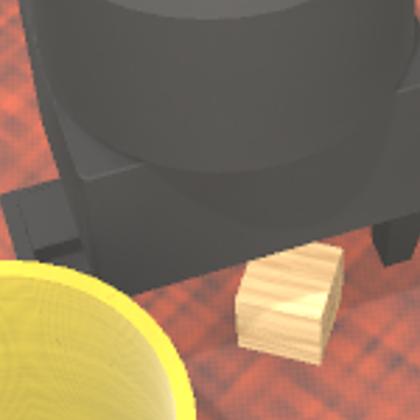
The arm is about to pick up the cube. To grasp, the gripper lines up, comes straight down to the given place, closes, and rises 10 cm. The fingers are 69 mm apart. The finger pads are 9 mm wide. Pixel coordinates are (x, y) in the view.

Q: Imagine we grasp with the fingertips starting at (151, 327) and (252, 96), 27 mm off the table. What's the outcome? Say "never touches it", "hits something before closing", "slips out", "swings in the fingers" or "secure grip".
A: never touches it
